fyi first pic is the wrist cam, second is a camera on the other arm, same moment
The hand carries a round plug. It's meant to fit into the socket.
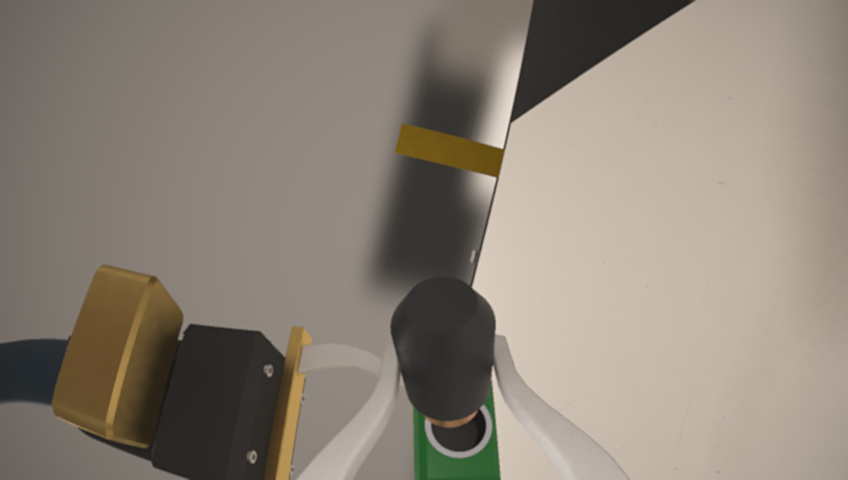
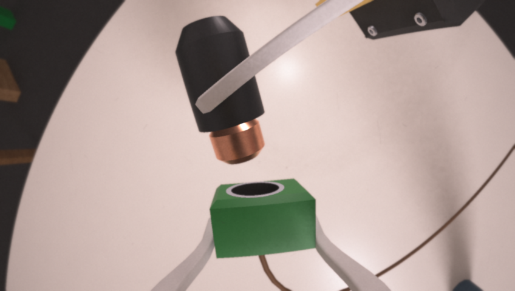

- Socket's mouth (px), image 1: (458, 425)
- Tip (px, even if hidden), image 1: (449, 404)
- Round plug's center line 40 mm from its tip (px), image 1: (443, 328)
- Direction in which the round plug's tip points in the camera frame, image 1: [0.09, 0.75, 0.65]
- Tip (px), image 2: (242, 156)
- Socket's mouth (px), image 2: (255, 188)
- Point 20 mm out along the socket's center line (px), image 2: (251, 138)
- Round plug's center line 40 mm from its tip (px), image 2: (211, 49)
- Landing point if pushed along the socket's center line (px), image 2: (245, 193)
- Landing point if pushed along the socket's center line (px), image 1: (443, 414)

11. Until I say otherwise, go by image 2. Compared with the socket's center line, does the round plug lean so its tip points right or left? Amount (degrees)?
Right, 12 degrees

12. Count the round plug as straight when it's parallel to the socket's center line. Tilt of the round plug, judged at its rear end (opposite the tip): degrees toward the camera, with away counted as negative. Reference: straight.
11°

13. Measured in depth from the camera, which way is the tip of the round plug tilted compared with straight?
Away from the camera

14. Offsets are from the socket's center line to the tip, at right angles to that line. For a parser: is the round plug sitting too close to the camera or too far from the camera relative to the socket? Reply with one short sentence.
It is too close to the camera.

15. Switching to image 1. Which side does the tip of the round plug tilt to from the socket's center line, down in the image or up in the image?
Down

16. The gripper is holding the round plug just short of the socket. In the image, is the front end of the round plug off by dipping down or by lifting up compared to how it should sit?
down
